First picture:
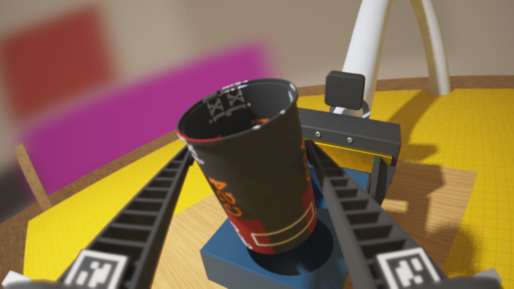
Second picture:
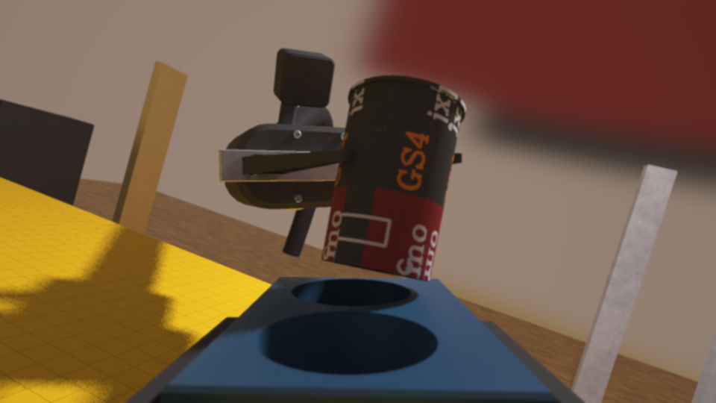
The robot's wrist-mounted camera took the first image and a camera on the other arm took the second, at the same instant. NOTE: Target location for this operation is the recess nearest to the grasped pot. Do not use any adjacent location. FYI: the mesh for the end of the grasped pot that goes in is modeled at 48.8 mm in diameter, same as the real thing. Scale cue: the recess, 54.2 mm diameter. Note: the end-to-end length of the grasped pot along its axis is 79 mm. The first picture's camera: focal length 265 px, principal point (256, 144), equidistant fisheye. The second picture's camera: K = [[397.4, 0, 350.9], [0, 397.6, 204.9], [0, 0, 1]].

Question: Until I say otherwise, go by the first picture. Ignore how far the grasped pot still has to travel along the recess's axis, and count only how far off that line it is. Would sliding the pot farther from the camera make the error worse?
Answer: Yes
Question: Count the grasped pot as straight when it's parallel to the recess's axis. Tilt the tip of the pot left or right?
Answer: Left
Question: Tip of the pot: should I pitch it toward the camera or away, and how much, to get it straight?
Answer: Toward, 7°
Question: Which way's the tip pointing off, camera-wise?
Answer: Away from the camera.
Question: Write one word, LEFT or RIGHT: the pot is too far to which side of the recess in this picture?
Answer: LEFT
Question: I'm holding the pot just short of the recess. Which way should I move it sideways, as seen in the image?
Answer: Right.
